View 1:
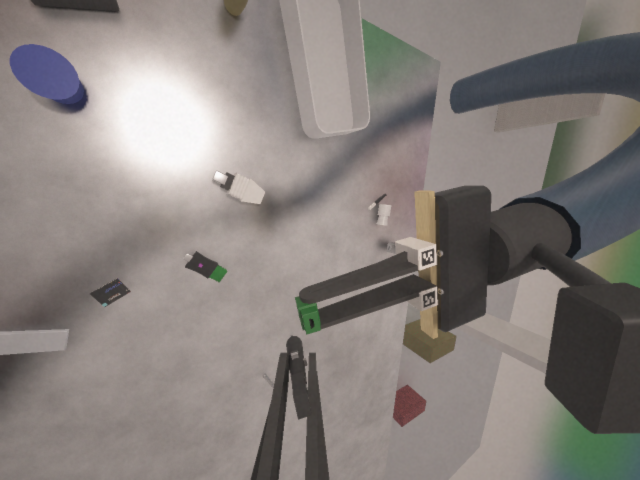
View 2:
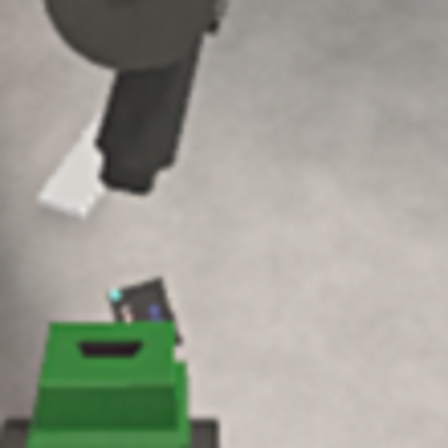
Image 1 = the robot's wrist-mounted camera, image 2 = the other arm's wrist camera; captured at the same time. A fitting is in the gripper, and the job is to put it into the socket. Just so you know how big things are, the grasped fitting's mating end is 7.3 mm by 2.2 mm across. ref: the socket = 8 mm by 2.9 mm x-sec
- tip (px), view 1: [293, 340]
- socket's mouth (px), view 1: [311, 323]
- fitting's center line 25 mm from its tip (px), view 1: [296, 363]
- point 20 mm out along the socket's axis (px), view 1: [319, 343]
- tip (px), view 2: [124, 188]
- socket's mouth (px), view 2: [109, 349]
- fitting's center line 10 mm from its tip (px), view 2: [143, 119]
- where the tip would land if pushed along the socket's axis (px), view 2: [127, 273]
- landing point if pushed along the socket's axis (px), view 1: [291, 327]

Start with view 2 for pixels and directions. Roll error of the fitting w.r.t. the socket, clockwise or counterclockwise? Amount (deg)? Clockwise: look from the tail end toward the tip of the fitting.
0 deg

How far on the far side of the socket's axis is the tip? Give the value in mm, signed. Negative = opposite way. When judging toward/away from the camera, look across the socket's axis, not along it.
13.7

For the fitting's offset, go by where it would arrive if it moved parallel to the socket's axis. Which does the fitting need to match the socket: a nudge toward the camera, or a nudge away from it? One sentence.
It needs a nudge toward the camera.

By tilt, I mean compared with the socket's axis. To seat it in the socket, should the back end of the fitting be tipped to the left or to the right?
left

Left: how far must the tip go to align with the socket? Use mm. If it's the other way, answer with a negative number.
2.4

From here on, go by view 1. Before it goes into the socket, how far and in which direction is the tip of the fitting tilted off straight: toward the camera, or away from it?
15° away from the camera
